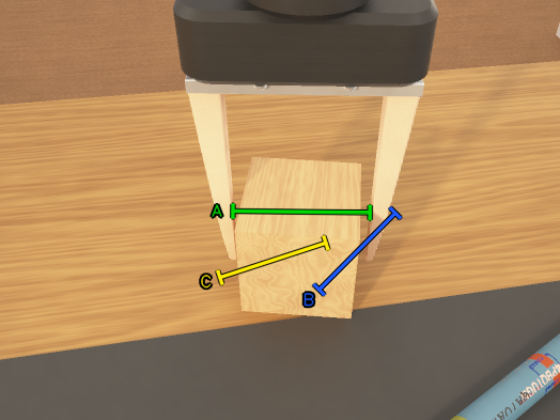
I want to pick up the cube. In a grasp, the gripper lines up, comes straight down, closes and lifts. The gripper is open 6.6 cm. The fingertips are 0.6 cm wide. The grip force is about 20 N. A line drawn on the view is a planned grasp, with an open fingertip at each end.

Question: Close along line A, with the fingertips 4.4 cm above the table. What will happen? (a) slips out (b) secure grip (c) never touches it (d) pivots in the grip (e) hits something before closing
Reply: b
